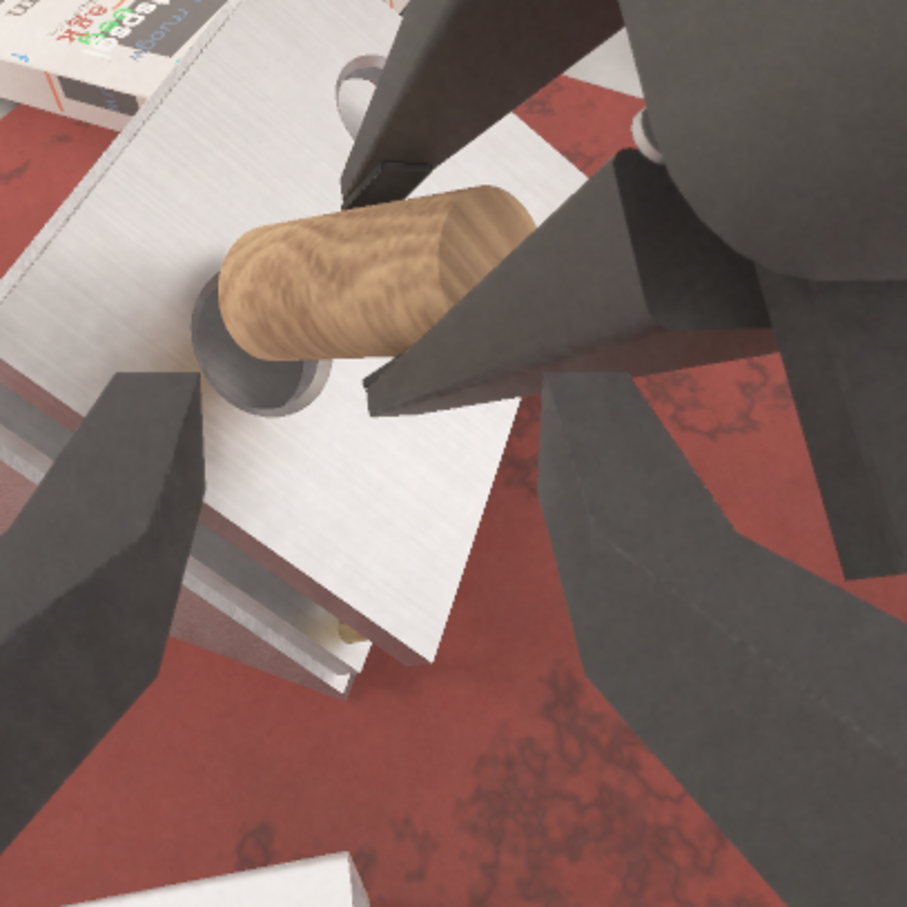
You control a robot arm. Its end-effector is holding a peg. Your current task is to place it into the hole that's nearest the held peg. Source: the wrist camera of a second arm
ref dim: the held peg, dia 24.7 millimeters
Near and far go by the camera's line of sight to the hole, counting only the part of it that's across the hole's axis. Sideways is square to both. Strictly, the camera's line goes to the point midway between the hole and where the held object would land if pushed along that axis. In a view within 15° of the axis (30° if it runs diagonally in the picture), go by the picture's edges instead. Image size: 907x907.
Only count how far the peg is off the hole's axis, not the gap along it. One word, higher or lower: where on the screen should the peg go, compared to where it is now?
lower
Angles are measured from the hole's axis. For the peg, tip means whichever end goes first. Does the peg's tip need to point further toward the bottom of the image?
Yes
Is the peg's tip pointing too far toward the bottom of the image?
No
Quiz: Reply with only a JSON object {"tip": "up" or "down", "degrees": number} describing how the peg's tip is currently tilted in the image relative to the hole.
{"tip": "up", "degrees": 17.4}
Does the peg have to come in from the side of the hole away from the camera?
Yes
